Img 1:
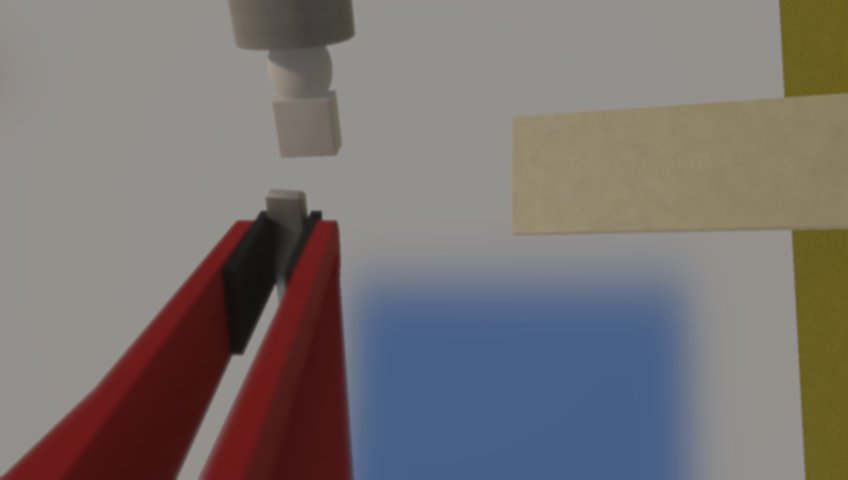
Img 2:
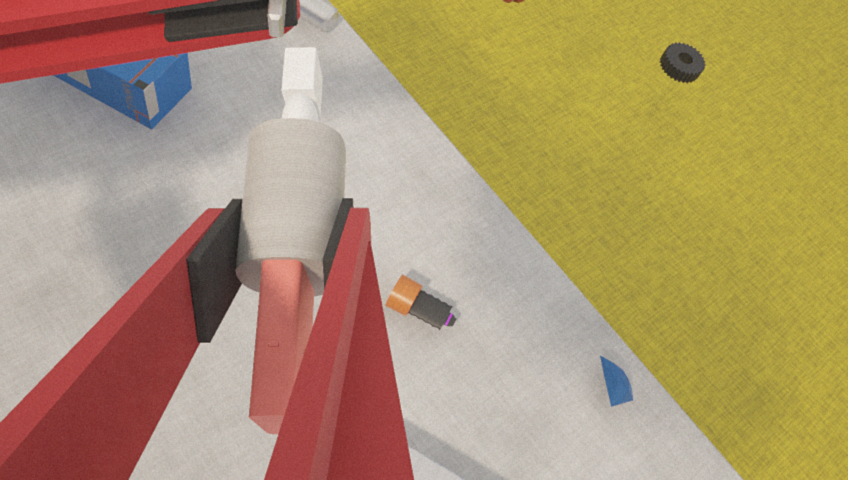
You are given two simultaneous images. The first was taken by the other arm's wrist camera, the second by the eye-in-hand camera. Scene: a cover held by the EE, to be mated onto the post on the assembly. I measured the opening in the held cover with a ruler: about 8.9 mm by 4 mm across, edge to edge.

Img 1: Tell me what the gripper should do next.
Swing the cover's tail end 2° to the right, pivoting on its leading end. Twist it 8° clockwise, as seen from its tail end. Shift the cover 6.4 mm to the left and 5.1 mm toward the viewer. Then push it straight on.
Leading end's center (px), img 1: (311,151)
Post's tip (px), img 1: (284,191)
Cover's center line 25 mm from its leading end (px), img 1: (295,30)
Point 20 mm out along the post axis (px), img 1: (274,97)
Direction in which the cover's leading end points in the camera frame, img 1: [0.06, 0.90, 0.44]
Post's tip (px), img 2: (275,28)
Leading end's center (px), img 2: (304,63)
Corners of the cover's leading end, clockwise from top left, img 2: (284,46), (316,46), (323,78), (293,78)
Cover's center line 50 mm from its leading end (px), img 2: (291,253)
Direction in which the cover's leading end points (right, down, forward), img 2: [-0.01, -0.91, 0.41]
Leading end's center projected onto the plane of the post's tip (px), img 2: (305,41)
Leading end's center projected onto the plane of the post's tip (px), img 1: (314,179)
